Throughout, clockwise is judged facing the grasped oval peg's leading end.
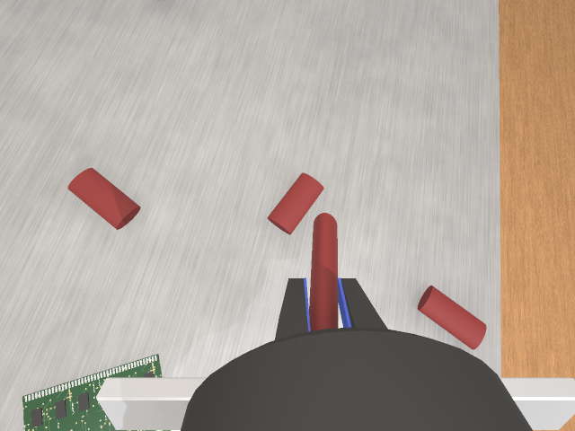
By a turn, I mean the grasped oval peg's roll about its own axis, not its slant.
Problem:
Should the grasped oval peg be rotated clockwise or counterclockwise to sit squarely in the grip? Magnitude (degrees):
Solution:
Counterclockwise, 7.5°
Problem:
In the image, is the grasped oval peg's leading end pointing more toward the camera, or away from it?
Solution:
Away
